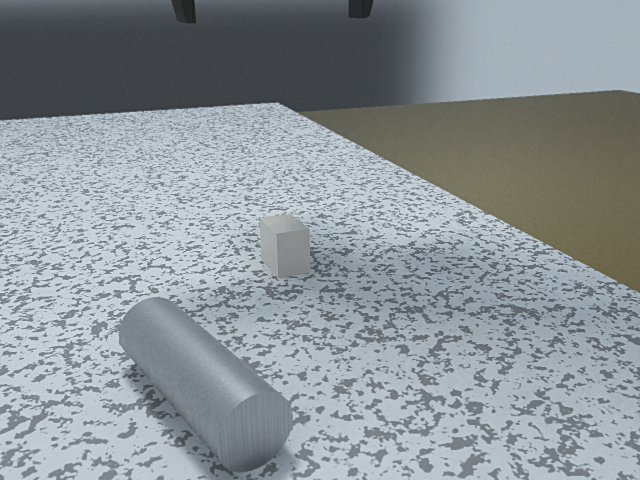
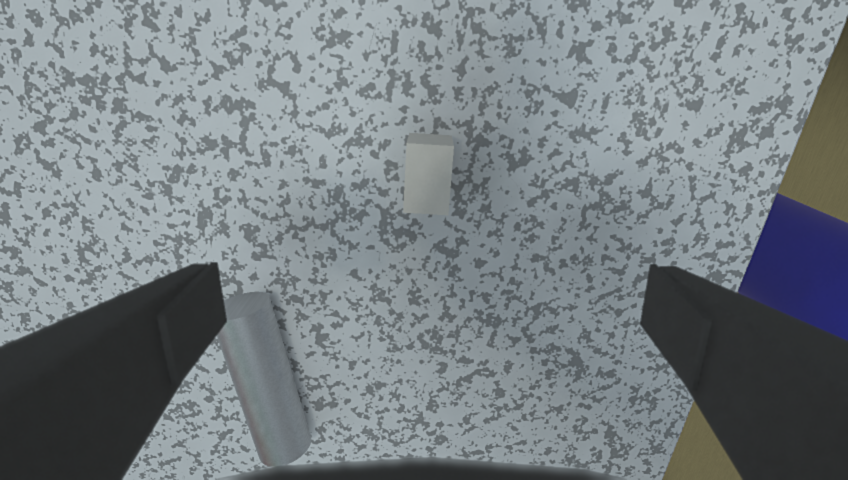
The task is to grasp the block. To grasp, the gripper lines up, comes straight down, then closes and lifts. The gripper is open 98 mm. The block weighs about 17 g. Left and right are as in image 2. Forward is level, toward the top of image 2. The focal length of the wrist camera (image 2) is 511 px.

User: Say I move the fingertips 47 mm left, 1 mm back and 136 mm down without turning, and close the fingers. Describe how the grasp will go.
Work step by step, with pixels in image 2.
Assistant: Open fingertips: (235, 166) and (437, 166)
Their height above the table: 11 mm
Way in: a finger hits the block at (439, 158).
Answer: A finger hits the block on the way in.

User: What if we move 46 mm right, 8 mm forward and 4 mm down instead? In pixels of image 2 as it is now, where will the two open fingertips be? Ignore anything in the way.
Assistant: (419, 255) and (842, 257)

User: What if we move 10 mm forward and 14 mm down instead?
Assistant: (239, 231) and (627, 232)

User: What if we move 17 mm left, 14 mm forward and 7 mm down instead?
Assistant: (153, 227) and (567, 229)

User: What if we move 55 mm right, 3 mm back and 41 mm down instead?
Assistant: (450, 241) and (770, 242)
